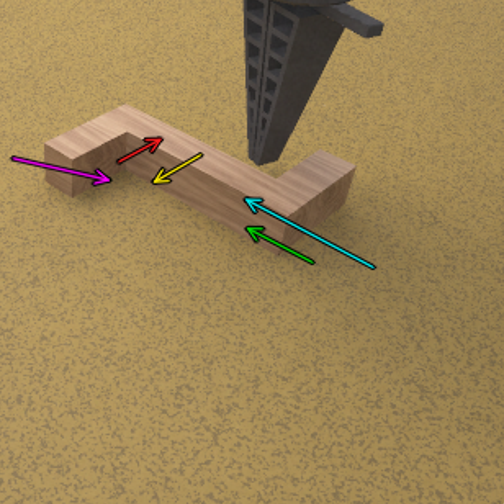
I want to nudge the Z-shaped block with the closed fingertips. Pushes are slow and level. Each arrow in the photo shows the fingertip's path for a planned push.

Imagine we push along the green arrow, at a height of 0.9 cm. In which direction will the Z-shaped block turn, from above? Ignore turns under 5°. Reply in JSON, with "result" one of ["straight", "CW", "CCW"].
{"result": "straight"}
